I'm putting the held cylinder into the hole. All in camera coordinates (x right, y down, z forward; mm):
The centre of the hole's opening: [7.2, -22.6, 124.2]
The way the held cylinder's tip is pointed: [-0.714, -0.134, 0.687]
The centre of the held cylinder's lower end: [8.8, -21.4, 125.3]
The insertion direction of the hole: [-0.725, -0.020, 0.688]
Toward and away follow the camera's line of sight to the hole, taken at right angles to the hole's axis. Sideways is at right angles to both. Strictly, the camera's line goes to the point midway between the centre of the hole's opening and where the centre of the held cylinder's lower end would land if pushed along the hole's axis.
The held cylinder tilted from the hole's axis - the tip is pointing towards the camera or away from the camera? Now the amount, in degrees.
2 deg away

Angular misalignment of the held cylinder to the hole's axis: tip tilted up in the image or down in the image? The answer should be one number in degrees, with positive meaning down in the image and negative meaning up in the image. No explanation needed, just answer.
-6

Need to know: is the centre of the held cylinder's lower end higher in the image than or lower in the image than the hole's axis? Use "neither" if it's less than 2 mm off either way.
neither

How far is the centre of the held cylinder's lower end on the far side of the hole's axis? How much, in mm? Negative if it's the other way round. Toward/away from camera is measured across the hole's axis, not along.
2
